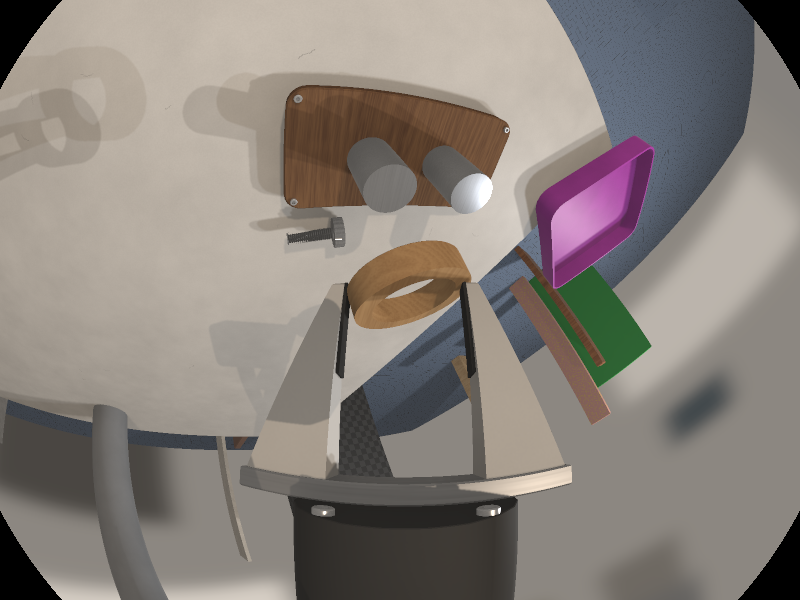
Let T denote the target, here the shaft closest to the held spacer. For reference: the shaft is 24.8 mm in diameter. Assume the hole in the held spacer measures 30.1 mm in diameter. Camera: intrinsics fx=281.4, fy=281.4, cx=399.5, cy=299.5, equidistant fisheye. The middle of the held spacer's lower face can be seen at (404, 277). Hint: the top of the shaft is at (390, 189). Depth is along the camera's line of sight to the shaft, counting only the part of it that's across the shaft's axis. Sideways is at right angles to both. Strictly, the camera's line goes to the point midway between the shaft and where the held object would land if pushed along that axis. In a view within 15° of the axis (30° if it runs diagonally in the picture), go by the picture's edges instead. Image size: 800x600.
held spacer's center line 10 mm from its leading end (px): (414, 302)
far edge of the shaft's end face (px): (400, 208)
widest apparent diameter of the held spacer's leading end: 119 px
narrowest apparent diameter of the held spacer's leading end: 53 px
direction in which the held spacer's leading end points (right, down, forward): [-0.33, -0.87, 0.37]
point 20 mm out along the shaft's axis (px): (406, 214)
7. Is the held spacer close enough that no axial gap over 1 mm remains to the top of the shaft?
no
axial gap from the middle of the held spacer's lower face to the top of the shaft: 42.5 mm
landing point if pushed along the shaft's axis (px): (372, 211)
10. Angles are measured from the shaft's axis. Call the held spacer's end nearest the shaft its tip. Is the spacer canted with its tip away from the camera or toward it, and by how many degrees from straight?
Tip toward the camera, 12°
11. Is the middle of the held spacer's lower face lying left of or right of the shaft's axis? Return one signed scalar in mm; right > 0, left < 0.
-11.8
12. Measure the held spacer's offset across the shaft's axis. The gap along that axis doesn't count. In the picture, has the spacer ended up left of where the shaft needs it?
Yes
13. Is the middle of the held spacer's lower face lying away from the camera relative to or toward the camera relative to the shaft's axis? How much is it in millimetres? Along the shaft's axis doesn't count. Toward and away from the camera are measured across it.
5.6 mm away
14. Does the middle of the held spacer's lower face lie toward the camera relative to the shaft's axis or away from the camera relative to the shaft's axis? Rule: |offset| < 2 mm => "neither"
away
